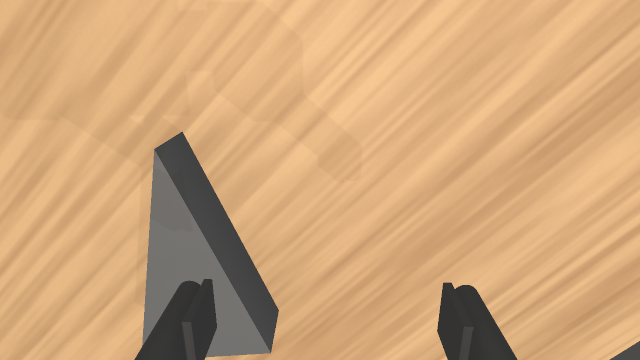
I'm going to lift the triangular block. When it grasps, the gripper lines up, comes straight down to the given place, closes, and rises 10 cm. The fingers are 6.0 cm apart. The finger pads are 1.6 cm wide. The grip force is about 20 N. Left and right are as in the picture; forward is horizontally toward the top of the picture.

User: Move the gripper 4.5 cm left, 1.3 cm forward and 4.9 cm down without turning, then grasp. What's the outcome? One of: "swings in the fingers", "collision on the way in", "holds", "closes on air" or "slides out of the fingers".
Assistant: holds

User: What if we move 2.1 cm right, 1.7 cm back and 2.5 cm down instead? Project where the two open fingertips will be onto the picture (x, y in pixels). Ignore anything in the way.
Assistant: (300, 298) and (477, 301)
